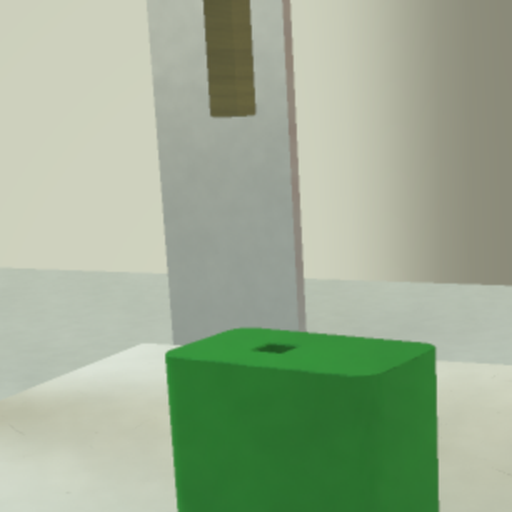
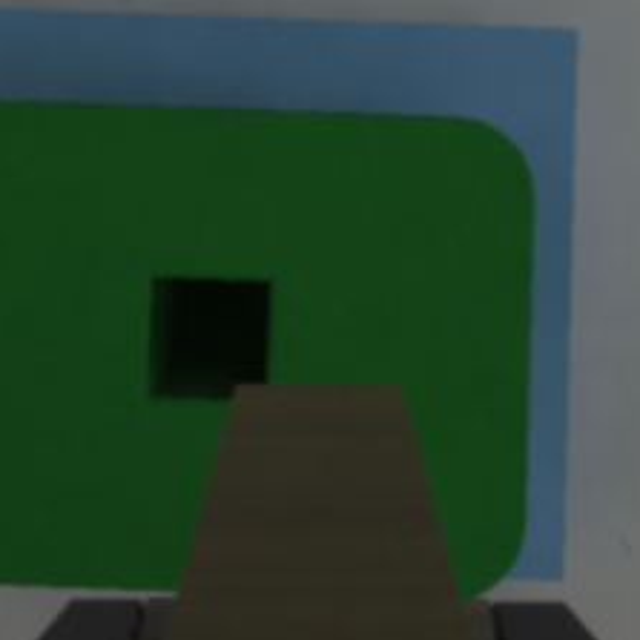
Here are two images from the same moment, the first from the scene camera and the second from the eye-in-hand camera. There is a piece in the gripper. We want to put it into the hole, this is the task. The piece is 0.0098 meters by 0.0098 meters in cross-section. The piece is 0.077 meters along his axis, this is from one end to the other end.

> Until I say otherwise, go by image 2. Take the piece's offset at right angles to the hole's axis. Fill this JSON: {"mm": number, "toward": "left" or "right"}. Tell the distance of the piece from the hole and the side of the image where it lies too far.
{"mm": 10.3, "toward": "right"}
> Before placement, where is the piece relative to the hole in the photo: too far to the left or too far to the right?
It's too far to the right.
